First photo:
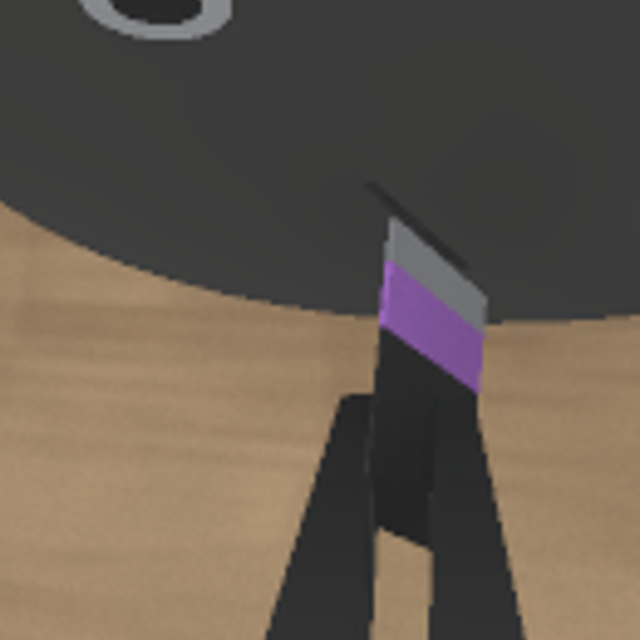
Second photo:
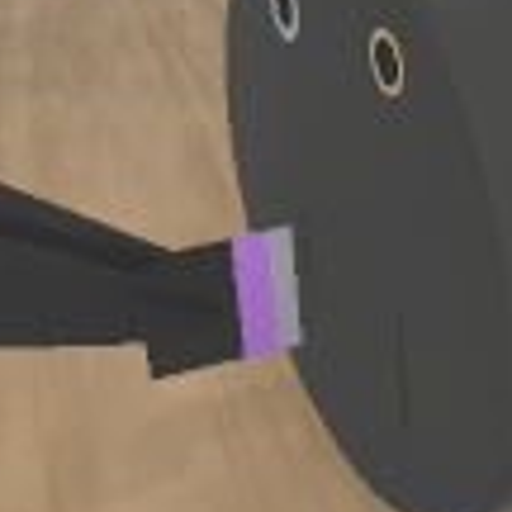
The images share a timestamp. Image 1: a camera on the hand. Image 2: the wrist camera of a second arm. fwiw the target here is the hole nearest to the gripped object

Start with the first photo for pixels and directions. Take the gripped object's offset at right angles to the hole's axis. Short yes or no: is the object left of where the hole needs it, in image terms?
No
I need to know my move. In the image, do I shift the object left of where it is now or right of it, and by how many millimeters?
Left of it, 2.2 mm
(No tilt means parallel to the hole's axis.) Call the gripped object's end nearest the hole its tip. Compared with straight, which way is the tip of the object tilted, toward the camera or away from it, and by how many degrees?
Toward the camera, 2°
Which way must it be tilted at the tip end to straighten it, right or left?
left
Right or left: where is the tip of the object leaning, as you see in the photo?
right
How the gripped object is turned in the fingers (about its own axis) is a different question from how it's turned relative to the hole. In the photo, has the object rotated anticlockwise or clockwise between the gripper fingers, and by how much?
It has rotated 22° anticlockwise between the fingers.
